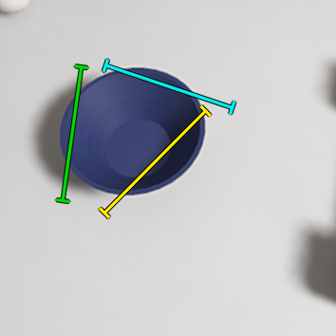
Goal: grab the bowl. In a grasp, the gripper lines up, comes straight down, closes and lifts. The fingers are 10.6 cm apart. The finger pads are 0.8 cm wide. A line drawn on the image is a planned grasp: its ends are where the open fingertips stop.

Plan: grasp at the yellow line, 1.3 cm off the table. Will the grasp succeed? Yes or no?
Yes
